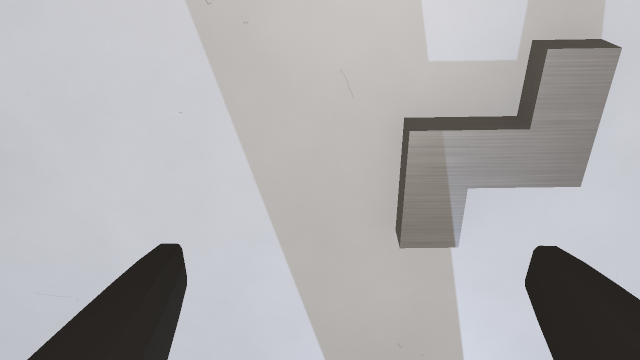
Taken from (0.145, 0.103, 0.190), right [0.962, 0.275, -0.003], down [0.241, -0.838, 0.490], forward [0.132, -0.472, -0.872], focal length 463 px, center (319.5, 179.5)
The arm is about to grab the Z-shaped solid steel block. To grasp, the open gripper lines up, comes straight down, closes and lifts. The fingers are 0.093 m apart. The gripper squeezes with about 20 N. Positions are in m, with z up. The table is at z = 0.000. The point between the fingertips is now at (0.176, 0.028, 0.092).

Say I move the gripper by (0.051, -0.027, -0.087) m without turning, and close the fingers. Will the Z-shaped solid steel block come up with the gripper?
Yes
